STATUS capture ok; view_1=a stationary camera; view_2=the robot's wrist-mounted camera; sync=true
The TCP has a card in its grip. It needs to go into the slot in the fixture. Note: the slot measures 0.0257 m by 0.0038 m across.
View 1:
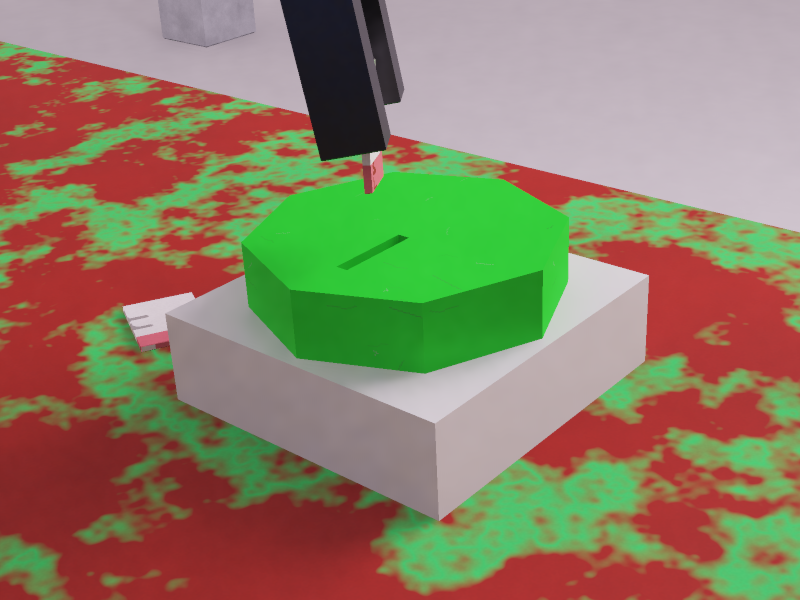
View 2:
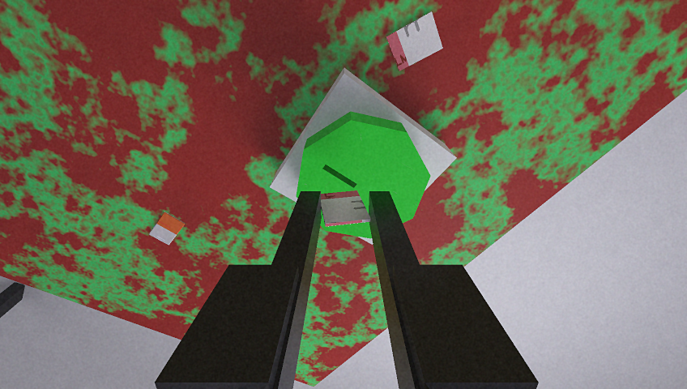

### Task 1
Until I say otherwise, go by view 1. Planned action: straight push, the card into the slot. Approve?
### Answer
Not yet. Swing the card's back end 11 deg to the near side, pivoting on its leading end. Turn it 35 deg clockwise, as seen from its back end. Move the card 1.4 mm left and 1.2 mm to the far side. Then push it straight in.
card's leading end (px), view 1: [374, 185]
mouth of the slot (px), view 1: [373, 251]
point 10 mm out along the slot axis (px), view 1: [371, 218]
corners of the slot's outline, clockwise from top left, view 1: [336, 266], [398, 234], [409, 237], [346, 270]
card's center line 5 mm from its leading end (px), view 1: [373, 166]
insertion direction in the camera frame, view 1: [0.05, 0.89, 0.45]
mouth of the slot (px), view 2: [340, 176]
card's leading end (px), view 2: [338, 193]
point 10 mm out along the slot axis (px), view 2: [339, 183]
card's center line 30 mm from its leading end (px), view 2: [347, 220]
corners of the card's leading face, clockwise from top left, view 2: [318, 193], [357, 190], [357, 193], [318, 196]
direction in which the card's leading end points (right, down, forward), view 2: [-0.19, -0.46, 0.87]
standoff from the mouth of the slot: 19.9 mm
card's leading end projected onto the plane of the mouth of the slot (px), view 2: [338, 178]
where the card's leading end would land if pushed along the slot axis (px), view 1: [378, 253]
